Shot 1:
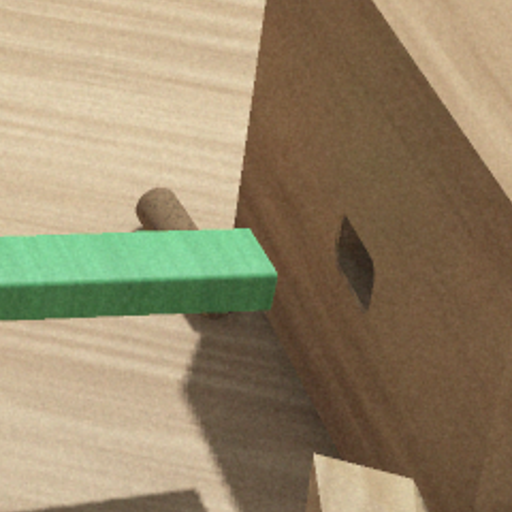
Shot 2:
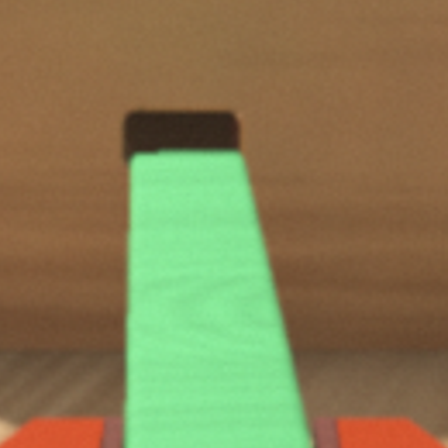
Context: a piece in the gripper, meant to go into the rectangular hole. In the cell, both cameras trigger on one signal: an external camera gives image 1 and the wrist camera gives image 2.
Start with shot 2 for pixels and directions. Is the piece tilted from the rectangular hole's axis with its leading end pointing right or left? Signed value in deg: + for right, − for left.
-2
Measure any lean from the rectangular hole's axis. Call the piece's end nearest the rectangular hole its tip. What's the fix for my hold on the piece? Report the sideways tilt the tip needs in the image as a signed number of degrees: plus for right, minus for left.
2°
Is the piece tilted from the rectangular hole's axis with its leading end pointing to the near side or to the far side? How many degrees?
4° to the far side
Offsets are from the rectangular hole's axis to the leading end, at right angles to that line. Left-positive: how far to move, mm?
1 mm
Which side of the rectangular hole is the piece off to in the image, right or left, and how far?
Right, 1 mm
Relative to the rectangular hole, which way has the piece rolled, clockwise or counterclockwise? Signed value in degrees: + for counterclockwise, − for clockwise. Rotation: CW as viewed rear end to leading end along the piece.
1
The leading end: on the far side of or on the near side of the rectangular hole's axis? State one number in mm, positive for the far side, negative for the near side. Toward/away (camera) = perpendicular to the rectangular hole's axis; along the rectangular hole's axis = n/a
-1
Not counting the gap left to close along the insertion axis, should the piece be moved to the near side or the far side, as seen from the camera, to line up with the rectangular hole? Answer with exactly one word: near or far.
far
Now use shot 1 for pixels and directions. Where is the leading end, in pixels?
(258, 269)
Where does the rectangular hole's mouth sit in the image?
(353, 263)
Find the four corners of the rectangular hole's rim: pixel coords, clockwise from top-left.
(341, 211), (375, 267), (366, 316), (333, 259)
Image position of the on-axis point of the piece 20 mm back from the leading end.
(145, 273)
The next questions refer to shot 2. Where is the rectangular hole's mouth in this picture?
(181, 141)
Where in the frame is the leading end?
(188, 180)
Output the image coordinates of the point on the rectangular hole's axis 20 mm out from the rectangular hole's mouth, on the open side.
(180, 194)
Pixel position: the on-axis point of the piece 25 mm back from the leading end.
(195, 248)
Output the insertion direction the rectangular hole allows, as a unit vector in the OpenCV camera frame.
[-0.02, -0.21, 0.98]
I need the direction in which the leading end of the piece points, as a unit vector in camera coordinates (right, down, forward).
[-0.06, -0.15, 0.99]
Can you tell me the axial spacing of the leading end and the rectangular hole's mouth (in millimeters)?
17
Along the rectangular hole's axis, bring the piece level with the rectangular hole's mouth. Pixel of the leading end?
(188, 135)
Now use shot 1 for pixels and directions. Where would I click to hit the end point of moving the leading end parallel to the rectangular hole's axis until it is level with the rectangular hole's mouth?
(356, 262)
